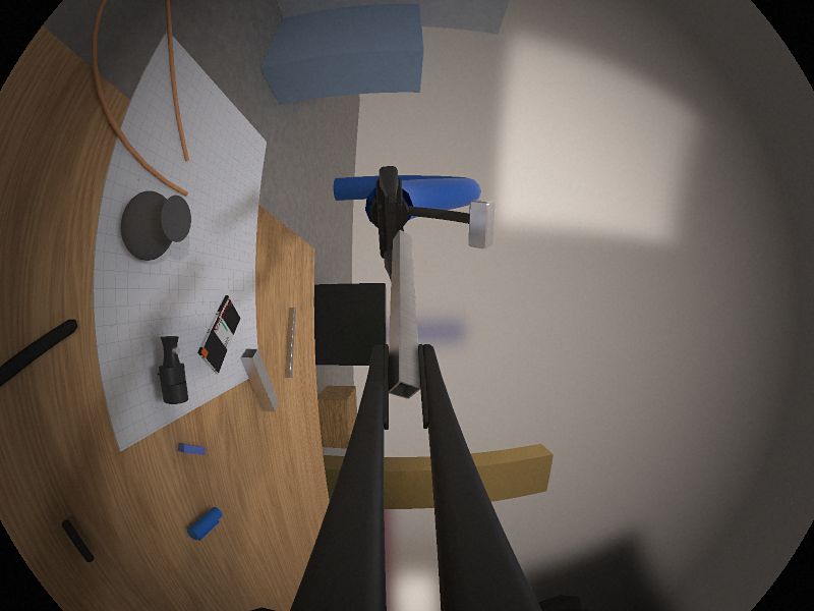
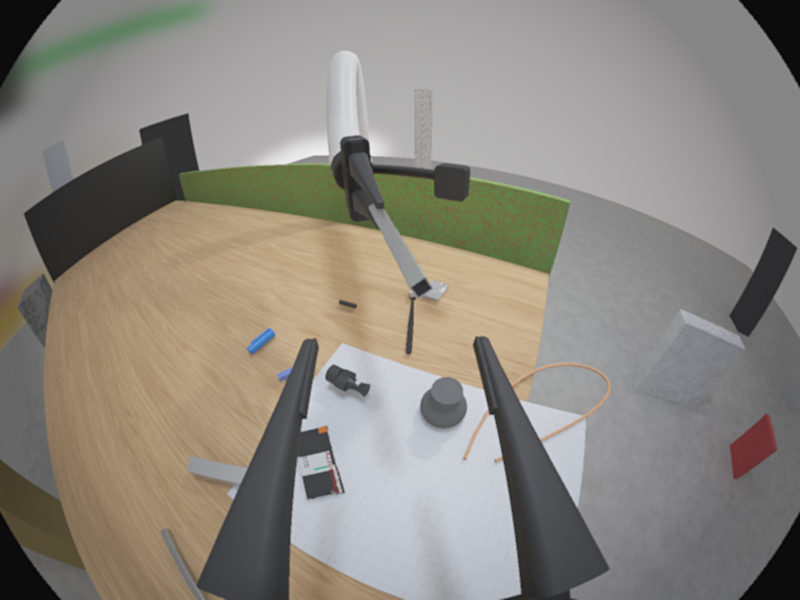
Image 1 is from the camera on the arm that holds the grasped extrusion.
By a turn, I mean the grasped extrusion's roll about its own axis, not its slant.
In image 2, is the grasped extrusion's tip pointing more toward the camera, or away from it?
Toward
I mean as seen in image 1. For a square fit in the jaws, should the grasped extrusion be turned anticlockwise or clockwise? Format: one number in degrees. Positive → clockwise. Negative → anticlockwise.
-30
